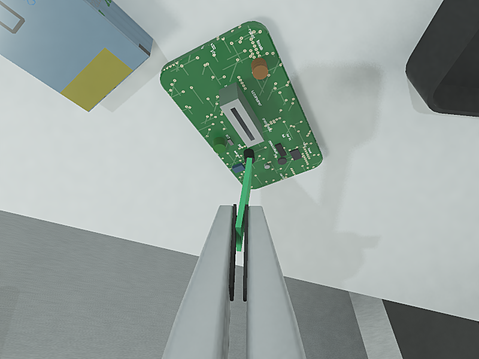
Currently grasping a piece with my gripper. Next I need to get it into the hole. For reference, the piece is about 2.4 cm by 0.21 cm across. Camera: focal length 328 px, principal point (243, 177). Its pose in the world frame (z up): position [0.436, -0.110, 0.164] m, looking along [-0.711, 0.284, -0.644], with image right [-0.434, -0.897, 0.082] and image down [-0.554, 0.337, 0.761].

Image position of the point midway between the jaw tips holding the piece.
(240, 212)
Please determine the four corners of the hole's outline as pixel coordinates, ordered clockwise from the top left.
(230, 109), (234, 107), (255, 139), (251, 141)
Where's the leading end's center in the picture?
(249, 173)
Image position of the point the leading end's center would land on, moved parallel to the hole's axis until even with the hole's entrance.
(243, 125)
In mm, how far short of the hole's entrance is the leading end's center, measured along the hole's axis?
33.1 mm
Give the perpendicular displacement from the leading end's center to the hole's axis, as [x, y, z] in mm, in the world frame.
[0.0, -0.1, 0.0]
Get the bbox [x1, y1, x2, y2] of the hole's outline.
[230, 107, 255, 141]
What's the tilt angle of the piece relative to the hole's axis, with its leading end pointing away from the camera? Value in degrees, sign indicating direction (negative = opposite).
-5.2
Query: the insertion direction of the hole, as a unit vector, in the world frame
[0.00, 0.00, -1.00]
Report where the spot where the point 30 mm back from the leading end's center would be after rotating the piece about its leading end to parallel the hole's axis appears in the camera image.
(256, 232)
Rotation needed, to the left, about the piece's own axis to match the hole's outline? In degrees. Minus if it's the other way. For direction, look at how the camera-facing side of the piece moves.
26.2
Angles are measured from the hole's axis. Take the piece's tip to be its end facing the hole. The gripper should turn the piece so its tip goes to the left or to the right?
So the tip goes to the left.
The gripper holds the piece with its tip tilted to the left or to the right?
The tip is tilted to the right.
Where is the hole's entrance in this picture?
(243, 125)
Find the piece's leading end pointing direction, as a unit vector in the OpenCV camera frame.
[0.14, -0.82, 0.55]
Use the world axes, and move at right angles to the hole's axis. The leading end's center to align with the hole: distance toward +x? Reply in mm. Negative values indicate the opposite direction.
0.0
